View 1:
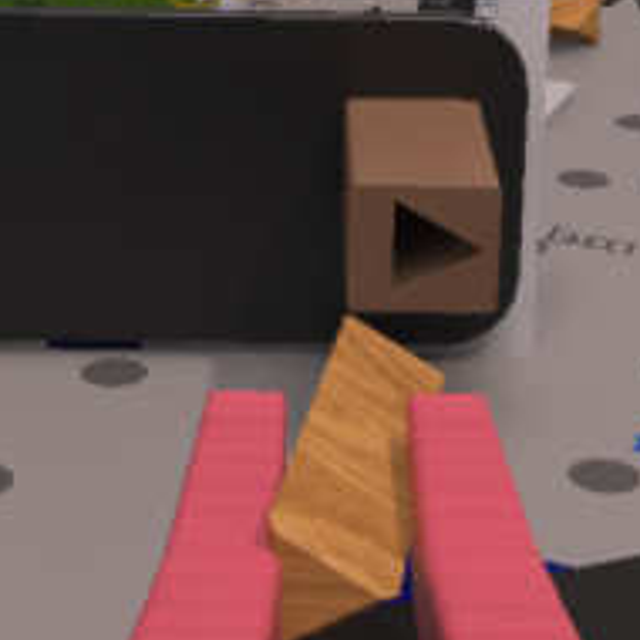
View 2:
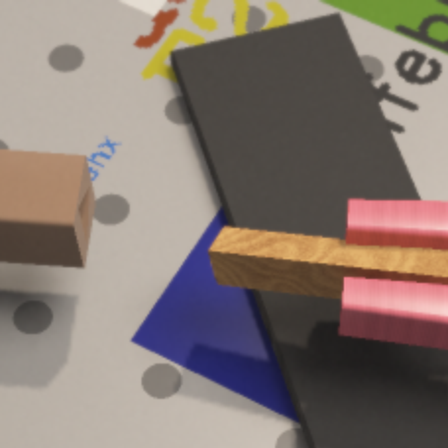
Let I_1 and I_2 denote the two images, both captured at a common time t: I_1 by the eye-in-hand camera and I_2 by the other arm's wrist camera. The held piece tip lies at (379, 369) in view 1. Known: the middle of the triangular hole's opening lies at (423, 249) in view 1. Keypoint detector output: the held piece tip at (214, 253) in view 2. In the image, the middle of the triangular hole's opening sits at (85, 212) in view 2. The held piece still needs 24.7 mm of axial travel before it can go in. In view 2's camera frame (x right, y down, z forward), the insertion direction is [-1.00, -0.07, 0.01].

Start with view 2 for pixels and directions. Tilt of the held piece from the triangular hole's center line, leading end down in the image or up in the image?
Up

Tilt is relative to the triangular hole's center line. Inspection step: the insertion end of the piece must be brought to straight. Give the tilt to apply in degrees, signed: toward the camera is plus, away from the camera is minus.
10°
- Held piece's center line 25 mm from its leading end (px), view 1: (350, 460)
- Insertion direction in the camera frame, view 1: [0.00, -0.31, 0.95]
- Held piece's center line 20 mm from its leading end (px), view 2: (318, 265)
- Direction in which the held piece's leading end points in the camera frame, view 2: [-0.97, -0.15, 0.17]
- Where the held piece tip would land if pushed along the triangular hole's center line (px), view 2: (83, 244)
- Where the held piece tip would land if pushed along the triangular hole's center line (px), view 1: (371, 270)

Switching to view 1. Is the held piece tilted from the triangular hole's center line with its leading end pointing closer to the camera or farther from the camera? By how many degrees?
8 deg farther
